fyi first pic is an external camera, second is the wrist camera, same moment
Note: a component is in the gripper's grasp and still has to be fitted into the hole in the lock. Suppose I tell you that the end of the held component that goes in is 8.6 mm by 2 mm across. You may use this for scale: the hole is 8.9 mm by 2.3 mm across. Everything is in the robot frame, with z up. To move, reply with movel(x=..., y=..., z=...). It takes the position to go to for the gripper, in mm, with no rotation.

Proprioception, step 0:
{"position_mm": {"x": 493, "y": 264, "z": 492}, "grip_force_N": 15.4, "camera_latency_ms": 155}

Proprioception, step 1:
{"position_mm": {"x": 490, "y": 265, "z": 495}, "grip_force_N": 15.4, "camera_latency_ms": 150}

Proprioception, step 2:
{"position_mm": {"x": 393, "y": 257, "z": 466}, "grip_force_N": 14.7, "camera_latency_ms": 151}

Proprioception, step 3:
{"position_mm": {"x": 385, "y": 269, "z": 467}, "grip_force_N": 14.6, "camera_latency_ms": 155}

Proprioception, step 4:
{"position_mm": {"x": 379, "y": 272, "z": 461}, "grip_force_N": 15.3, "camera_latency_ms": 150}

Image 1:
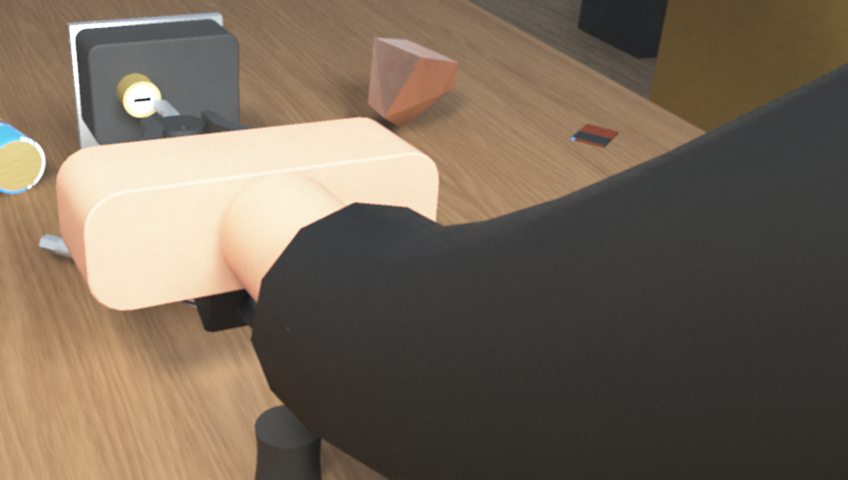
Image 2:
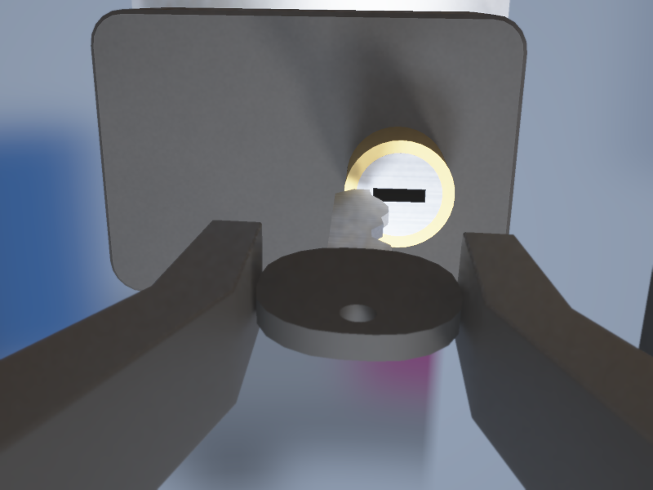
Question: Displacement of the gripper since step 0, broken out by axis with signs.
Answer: {"x": -114, "y": 8, "z": -31}

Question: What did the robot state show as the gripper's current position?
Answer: {"x": 379, "y": 272, "z": 461}

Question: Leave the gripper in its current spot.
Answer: movel(x=379, y=272, z=461)
